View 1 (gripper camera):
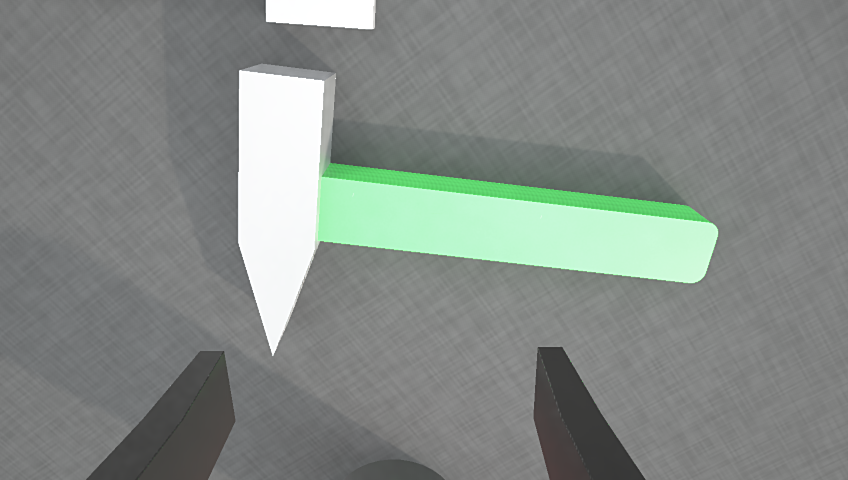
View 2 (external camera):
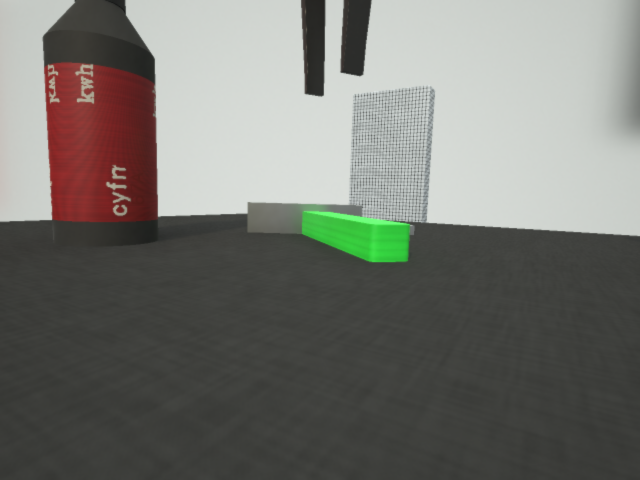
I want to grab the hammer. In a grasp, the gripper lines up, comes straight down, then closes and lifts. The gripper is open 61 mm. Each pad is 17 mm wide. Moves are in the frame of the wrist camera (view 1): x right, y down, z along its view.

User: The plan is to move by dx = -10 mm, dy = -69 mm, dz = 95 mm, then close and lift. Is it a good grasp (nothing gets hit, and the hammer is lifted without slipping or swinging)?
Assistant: No.

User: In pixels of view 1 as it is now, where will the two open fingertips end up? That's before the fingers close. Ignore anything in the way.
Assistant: (289, 131) and (457, 128)

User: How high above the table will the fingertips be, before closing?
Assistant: 10 mm

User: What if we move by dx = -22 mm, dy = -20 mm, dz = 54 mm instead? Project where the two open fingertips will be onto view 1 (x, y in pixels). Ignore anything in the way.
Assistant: (215, 271) and (423, 268)

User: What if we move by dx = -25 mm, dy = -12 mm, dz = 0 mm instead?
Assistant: (104, 327) and (408, 323)

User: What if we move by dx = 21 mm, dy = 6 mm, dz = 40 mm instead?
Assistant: (355, 370) and (583, 368)

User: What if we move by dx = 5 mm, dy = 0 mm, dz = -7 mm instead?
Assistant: (241, 397) and (567, 393)
